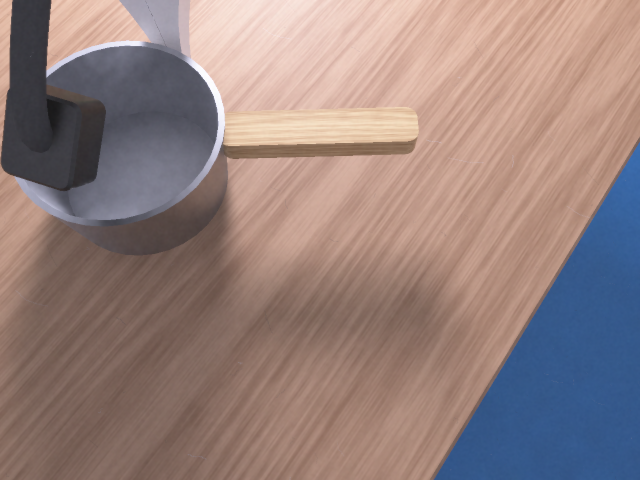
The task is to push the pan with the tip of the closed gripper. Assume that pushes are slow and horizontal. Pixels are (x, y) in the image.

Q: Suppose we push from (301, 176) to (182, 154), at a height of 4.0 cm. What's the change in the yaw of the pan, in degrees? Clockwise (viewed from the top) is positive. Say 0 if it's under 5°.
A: 0
